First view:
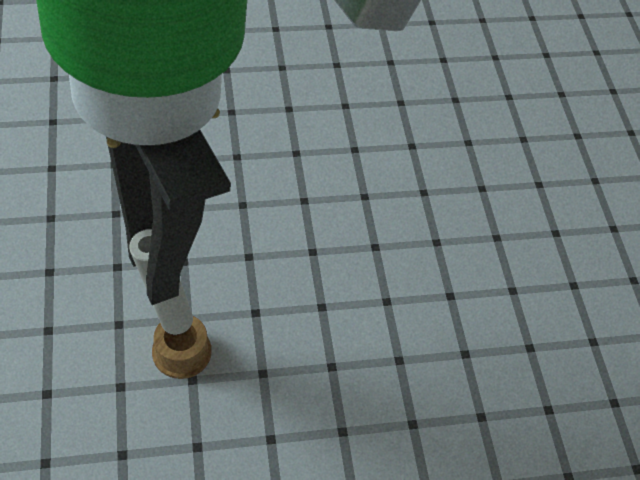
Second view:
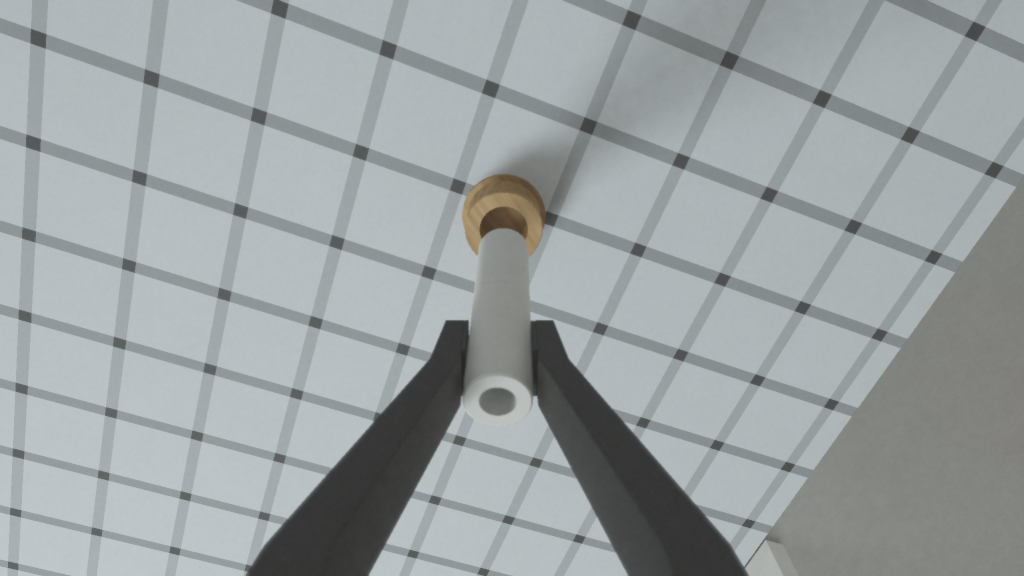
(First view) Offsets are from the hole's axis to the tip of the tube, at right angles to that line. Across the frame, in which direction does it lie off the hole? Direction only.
left
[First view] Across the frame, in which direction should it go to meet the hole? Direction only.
right
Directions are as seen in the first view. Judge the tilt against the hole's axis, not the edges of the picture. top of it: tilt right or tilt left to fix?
right
